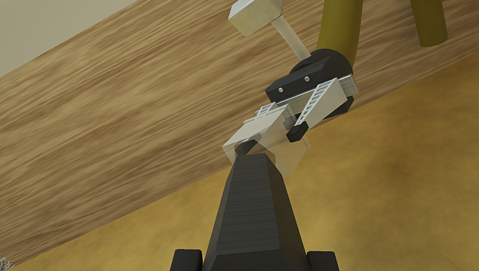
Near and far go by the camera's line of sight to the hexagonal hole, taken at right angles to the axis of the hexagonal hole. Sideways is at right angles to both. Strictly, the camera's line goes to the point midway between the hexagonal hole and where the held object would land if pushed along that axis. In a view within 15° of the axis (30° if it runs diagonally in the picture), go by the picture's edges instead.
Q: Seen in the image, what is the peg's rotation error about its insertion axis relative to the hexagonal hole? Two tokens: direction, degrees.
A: clockwise 20

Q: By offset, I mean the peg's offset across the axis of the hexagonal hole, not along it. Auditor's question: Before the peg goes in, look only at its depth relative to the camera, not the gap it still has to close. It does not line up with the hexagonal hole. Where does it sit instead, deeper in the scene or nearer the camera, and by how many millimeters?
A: Nearer the camera, 12 mm

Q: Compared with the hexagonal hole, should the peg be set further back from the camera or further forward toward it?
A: Further back

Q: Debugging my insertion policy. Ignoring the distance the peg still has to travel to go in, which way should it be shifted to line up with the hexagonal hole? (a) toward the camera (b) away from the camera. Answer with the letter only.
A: b

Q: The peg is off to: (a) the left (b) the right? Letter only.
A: b

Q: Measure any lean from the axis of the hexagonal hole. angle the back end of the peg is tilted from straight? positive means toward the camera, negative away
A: +32°

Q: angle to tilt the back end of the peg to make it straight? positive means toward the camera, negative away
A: -32°

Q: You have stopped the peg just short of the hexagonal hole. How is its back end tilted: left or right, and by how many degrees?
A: Right, 10°

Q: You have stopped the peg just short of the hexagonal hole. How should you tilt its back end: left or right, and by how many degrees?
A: Left, 10°
